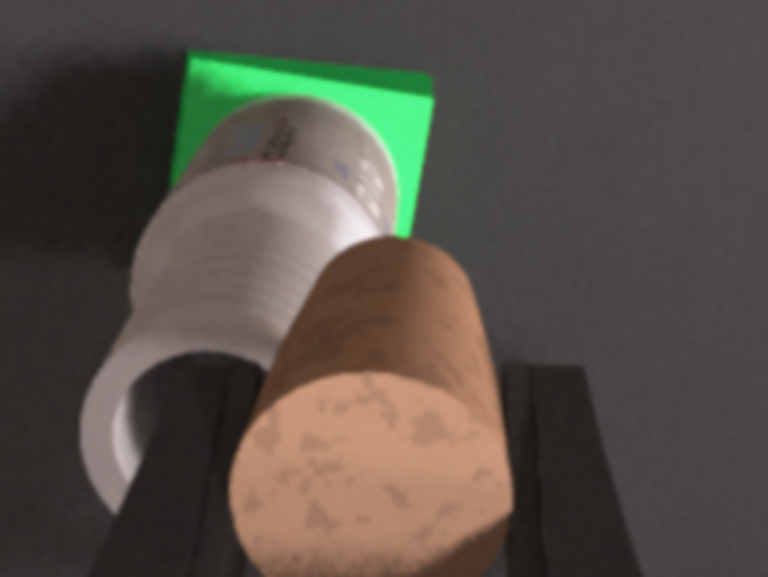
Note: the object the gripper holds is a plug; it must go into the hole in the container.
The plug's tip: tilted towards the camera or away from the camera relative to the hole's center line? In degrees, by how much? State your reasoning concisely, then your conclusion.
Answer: If it were straight, the plug would be seen about 25° from end-on
It's seen about 27° from end-on
Its rear end leans 27 - 25 = 2° away from the camera, so its tip points towards the camera
Final answer: 2 degrees towards
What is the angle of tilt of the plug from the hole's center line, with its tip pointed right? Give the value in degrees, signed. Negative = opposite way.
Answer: 1
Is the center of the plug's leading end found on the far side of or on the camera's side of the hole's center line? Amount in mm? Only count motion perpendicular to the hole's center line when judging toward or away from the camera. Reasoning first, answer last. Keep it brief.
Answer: Tip at (392, 312), hole at (209, 439)
Gap along the axis ≈ 2.9 mm
Pushed straight in, it lands at (393, 299)
Its miss has a component of 175.2 px towards the camera
Scale that way ≈ 9.53 px/mm
Offset = 175.2 / 9.53 = 18.4 mm
Final answer: 18.4 mm to the camera's side
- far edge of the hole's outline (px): (191, 523)
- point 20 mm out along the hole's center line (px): (164, 570)
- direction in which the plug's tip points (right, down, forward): [0.02, -0.24, 0.97]
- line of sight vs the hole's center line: 32 degrees
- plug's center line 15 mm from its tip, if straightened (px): (386, 391)
